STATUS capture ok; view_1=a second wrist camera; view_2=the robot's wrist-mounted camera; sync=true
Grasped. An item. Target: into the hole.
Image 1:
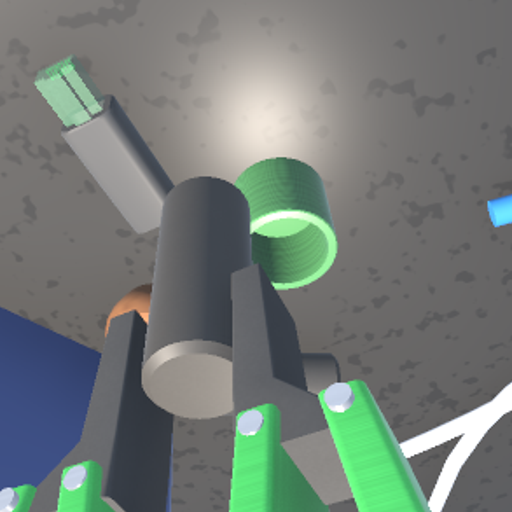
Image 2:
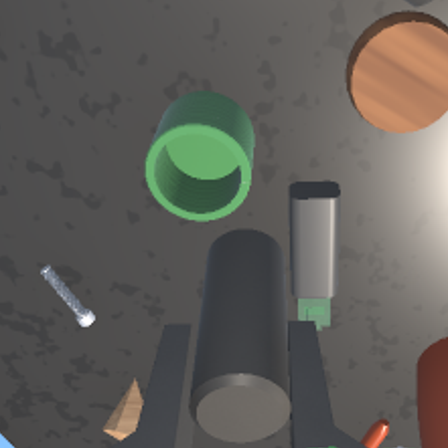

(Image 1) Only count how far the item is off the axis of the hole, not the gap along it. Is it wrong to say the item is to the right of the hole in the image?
Yes
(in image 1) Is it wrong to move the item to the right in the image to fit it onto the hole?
No
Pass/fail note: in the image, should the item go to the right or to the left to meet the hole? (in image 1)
To the right
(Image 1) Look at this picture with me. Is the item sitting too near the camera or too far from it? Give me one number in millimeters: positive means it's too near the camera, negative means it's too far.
+20 mm
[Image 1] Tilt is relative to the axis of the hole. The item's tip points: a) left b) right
b
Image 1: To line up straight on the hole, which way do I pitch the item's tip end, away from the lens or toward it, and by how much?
Toward the lens, 2°
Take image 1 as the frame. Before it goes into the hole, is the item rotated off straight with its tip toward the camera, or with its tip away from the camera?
It's rotated with its tip away from the camera.
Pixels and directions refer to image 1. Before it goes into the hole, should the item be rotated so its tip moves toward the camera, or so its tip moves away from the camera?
It should be rotated so its tip moves toward the camera.
